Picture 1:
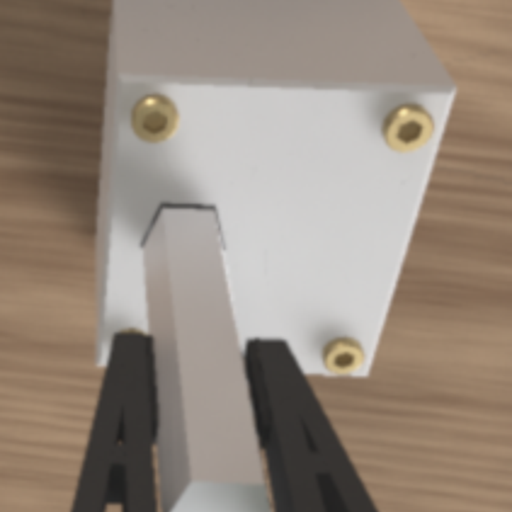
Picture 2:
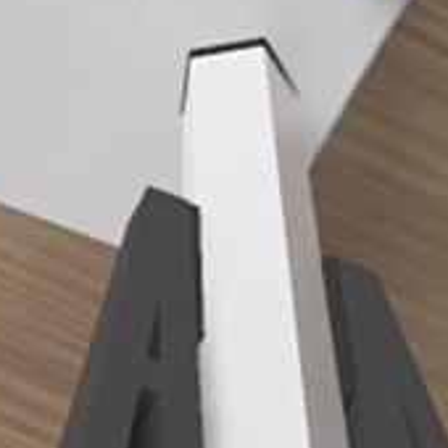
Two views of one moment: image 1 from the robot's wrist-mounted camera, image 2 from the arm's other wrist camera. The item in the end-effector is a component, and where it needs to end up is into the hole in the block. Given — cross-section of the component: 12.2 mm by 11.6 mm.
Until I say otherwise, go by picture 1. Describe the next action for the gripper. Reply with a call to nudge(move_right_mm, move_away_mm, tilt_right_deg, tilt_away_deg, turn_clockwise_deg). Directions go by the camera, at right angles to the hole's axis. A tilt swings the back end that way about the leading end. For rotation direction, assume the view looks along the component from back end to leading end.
nudge(0.0, 0.2, 0, 0, 0)
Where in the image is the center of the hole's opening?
(183, 236)
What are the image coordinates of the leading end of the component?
(184, 239)
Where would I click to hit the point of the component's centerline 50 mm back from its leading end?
(217, 487)
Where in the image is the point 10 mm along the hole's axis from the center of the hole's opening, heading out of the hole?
(188, 274)
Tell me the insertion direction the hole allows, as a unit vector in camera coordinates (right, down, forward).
[0.04, -0.64, 0.77]
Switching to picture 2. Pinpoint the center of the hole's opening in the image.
(236, 88)
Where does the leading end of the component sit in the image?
(236, 95)
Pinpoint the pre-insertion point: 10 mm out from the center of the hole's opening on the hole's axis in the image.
(241, 144)
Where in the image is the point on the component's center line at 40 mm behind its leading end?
(258, 381)
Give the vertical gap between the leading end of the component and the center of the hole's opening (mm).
1 mm
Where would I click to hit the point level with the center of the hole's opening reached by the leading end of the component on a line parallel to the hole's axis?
(235, 89)
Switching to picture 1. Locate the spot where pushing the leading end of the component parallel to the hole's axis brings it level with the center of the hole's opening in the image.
(184, 235)
